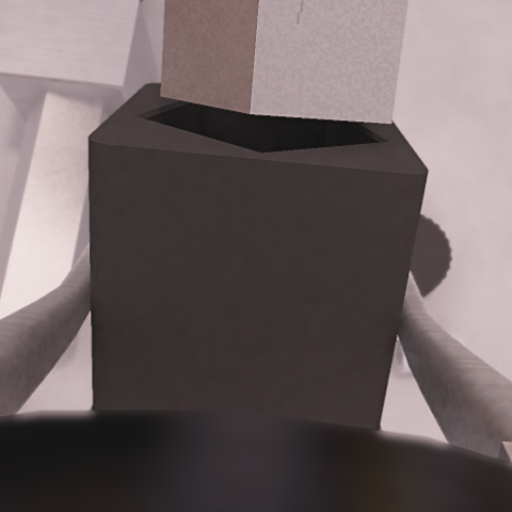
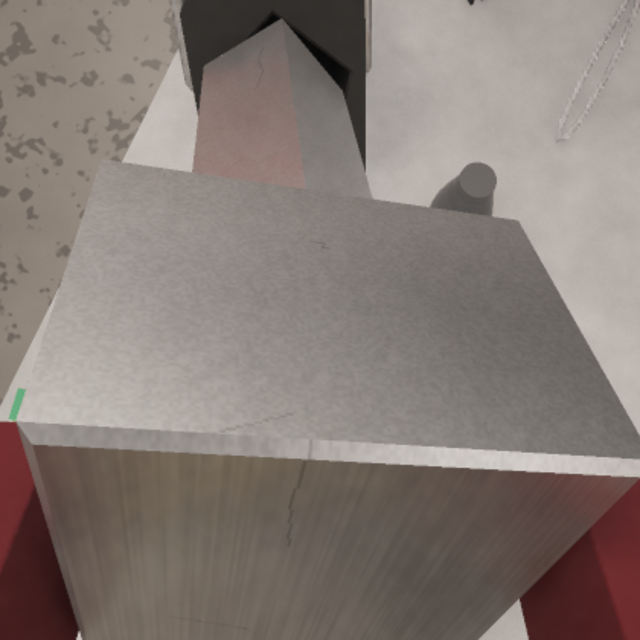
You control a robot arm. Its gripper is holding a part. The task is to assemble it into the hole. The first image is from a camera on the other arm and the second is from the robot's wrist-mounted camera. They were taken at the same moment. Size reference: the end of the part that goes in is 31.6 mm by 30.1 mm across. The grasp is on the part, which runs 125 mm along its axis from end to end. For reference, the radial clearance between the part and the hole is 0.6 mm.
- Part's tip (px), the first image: [281, 108]
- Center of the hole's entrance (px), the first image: [264, 120]
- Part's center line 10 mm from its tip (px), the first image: [288, 33]
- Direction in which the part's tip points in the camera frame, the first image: [-0.10, 0.96, 0.27]
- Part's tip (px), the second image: [272, 103]
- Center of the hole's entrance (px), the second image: [281, 105]
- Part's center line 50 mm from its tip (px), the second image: [281, 213]
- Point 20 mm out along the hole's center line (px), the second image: [284, 129]
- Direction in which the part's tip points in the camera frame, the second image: [-0.08, -0.78, 0.63]
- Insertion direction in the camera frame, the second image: [-0.07, -0.69, 0.72]
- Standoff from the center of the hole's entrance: 2 mm
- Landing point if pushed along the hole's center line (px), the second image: [271, 101]
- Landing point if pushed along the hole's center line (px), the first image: [279, 123]
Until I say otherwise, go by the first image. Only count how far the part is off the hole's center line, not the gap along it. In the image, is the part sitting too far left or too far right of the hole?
Right
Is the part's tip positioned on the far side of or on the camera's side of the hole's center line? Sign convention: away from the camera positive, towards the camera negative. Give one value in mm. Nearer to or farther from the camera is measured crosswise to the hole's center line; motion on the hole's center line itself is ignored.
-1
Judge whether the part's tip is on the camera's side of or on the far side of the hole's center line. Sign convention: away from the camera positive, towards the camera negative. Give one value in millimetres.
-1
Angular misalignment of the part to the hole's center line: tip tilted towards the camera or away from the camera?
Towards
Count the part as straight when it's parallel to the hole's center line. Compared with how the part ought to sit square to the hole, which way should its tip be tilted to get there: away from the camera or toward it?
Away from the camera
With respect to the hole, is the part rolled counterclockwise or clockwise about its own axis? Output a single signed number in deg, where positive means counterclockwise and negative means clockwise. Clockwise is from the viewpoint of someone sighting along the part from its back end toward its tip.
-14
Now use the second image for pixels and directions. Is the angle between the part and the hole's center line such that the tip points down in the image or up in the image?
Up
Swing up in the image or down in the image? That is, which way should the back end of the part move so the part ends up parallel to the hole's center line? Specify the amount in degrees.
Up, 7°
